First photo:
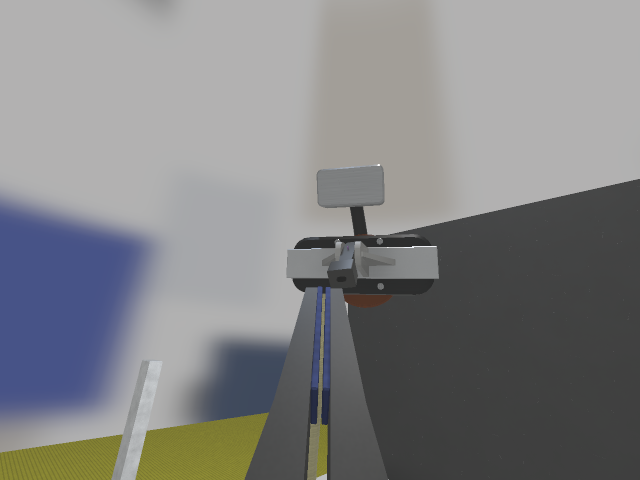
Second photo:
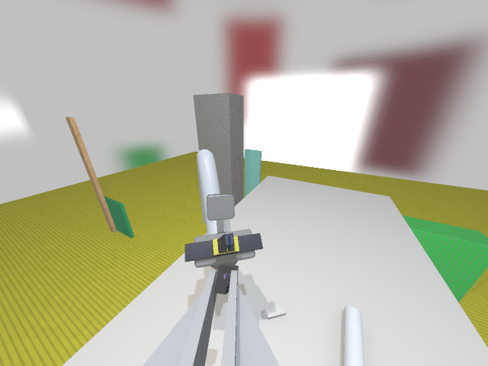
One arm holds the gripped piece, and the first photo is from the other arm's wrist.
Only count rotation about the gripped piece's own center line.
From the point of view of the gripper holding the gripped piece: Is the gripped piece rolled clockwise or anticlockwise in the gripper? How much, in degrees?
7 degrees clockwise
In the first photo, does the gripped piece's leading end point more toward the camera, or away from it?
Toward
